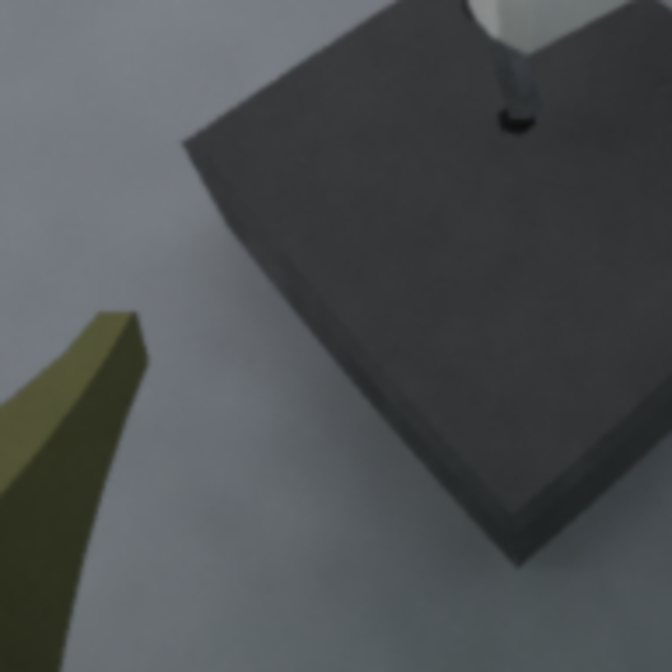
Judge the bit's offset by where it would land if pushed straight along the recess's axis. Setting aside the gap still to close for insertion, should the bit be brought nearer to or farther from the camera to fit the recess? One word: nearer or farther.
farther

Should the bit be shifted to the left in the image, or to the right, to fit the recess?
It should be shifted to the left.

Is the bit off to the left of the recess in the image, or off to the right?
It's off to the right.

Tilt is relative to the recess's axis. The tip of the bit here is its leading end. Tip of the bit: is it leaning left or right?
Right.

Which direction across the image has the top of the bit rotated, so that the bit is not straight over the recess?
Left
